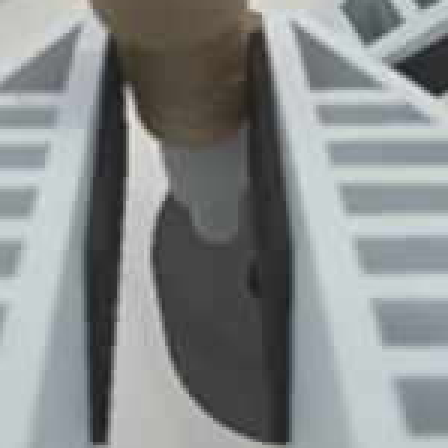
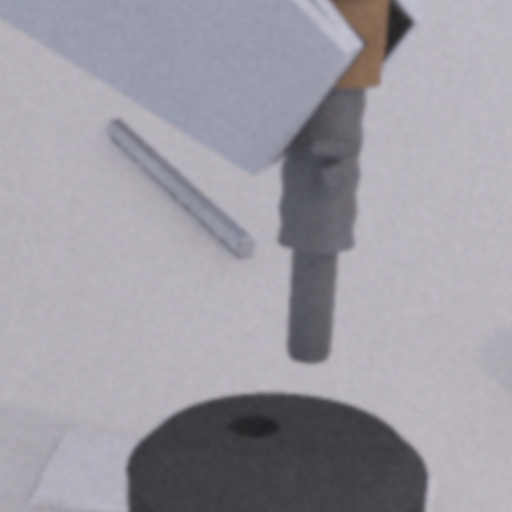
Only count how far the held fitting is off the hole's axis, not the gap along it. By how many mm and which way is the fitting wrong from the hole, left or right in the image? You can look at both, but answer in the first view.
5.3 mm left

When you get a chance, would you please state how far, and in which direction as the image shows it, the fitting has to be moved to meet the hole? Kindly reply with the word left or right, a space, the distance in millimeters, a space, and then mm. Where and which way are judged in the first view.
right 5.3 mm

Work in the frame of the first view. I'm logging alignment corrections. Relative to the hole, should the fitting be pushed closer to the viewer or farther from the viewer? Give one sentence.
It should be pushed closer to the viewer.

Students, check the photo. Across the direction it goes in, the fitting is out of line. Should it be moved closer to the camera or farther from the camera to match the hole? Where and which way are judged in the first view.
Closer

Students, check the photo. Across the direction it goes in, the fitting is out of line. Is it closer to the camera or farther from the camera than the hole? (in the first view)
Farther

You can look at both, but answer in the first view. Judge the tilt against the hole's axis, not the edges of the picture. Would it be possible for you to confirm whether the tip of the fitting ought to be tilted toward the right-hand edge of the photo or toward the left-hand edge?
It ought to be tilted toward the left-hand edge.

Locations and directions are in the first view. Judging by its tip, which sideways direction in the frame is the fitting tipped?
Right

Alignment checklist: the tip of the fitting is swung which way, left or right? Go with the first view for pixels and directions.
right
